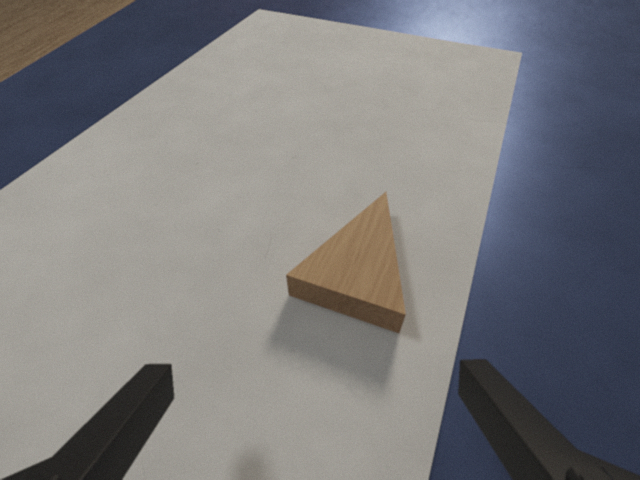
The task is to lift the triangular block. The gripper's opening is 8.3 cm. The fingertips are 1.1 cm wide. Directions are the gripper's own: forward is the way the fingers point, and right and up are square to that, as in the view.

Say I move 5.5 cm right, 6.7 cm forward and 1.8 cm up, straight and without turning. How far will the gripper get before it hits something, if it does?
About 7.4 cm

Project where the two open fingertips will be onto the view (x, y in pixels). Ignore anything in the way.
(346, 263) and (528, 261)

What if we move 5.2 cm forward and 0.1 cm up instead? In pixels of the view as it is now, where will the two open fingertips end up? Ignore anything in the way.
(219, 313) and (414, 310)
